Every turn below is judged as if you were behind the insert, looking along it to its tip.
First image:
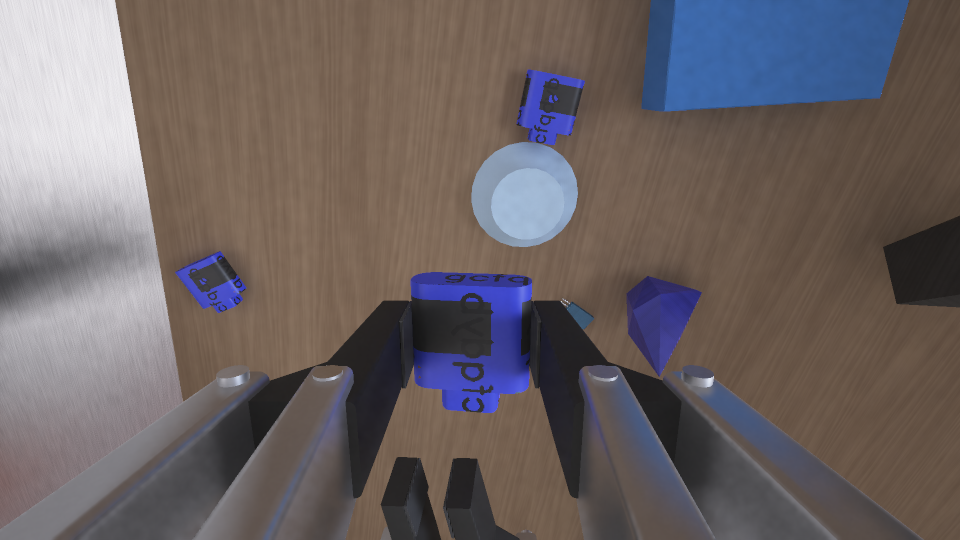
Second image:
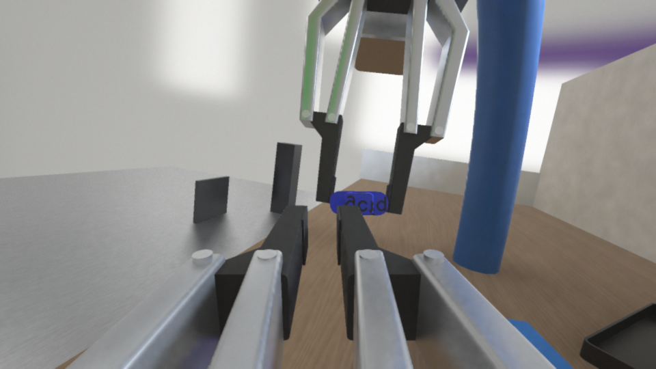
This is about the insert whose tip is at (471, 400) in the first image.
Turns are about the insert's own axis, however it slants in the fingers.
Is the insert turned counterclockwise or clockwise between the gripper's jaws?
clockwise
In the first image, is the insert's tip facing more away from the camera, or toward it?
away
